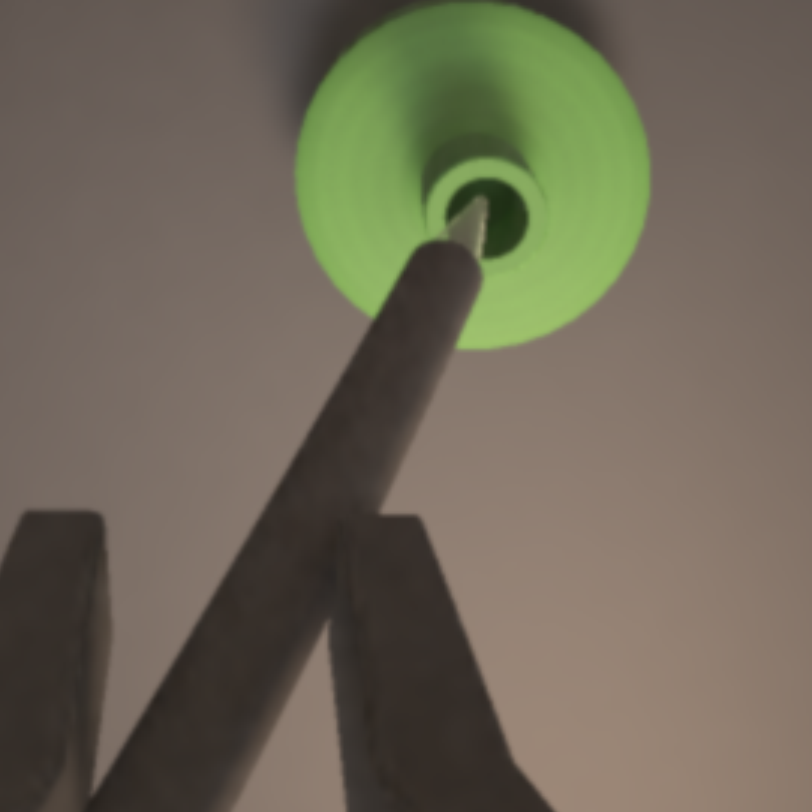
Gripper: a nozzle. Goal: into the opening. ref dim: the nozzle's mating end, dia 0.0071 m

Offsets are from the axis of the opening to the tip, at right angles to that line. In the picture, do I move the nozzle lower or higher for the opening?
Move it lower in the picture.

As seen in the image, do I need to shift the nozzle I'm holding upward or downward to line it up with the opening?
downward

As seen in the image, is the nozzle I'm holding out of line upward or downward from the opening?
upward

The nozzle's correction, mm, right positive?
2.0 mm

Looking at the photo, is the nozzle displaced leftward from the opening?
Yes

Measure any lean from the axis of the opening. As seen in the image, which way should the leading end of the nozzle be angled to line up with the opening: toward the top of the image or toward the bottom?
bottom

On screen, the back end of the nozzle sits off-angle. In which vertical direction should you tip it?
Up

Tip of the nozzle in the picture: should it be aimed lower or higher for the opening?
lower

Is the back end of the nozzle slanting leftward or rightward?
It slants leftward.
